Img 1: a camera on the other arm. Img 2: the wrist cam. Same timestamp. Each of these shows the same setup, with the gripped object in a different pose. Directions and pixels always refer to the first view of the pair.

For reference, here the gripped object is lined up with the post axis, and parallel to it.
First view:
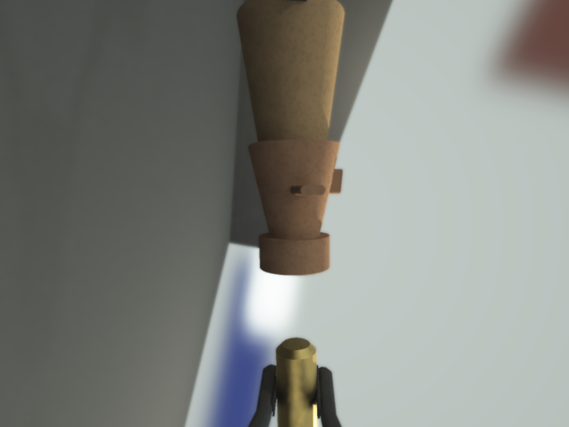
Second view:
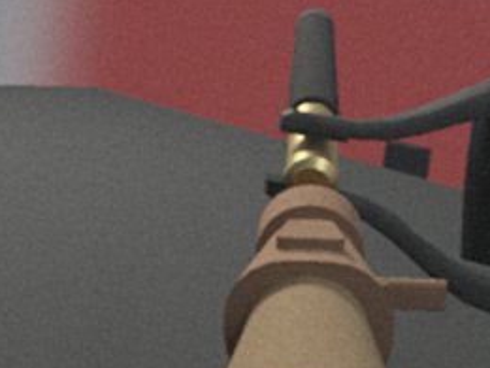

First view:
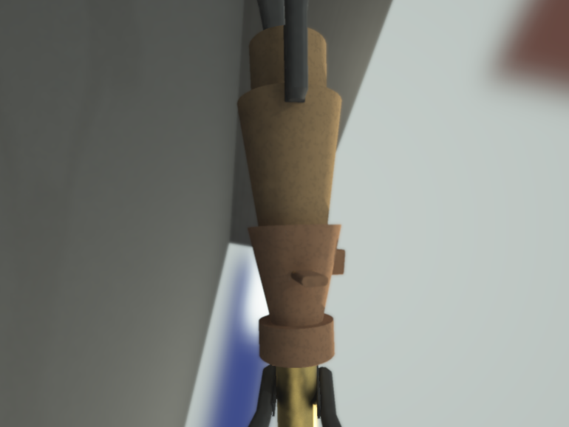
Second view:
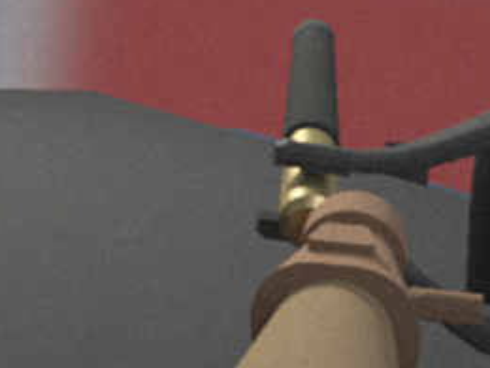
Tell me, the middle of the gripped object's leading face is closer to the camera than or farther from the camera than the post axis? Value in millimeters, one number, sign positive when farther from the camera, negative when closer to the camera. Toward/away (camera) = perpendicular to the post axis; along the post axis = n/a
-9.3

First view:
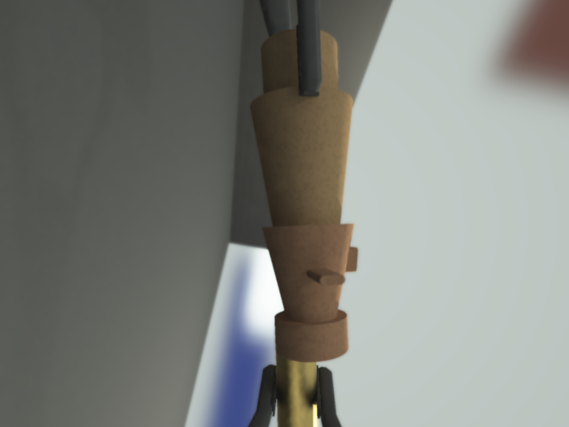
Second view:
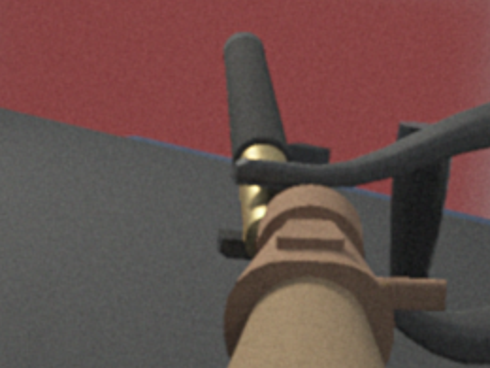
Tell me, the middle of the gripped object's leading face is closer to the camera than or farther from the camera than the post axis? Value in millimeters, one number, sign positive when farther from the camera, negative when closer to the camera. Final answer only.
-5.9

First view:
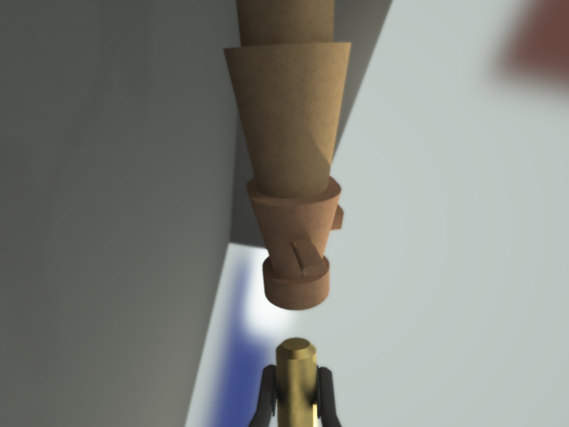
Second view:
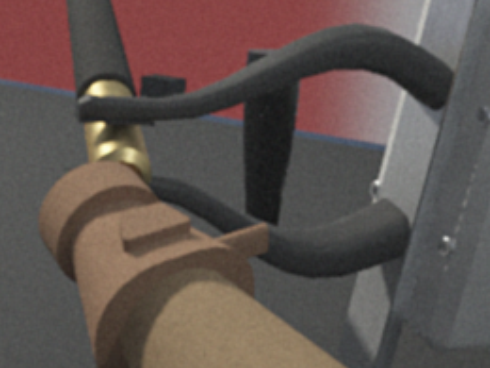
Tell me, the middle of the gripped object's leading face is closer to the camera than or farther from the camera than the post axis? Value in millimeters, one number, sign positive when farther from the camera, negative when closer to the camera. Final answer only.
6.7

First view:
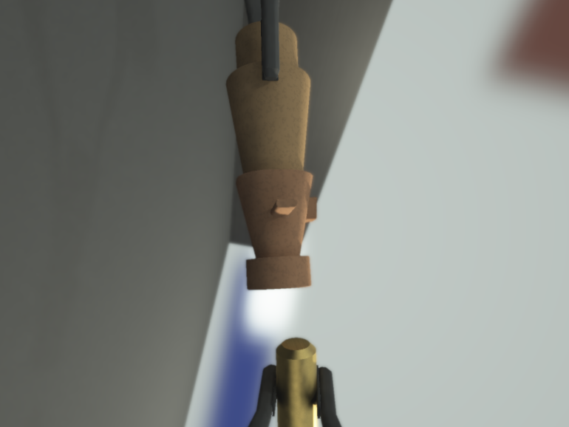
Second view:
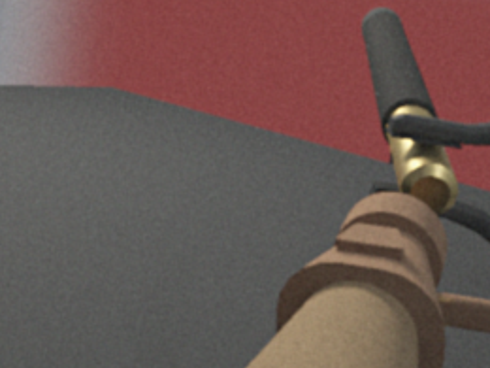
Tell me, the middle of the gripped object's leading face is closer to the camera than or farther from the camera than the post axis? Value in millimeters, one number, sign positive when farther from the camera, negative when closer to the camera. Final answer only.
7.6

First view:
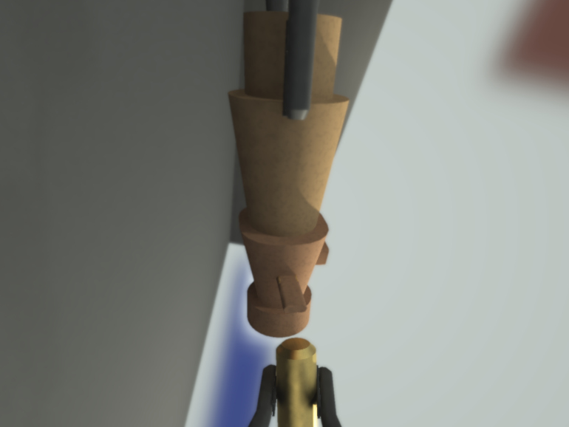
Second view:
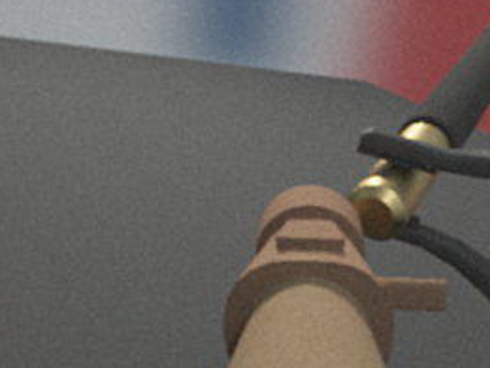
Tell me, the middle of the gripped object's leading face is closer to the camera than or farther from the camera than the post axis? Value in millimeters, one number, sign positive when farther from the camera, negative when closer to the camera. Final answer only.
10.3
